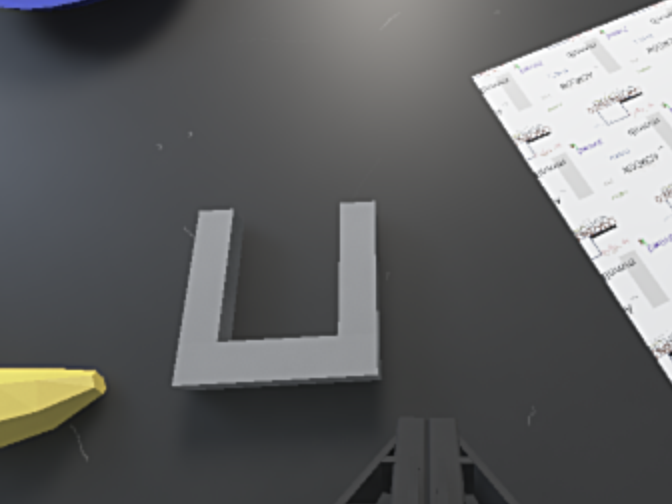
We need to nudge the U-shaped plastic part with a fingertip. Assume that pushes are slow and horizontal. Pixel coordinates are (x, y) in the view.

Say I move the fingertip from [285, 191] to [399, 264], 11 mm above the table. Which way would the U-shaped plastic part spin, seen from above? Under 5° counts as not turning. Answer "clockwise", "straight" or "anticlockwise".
clockwise
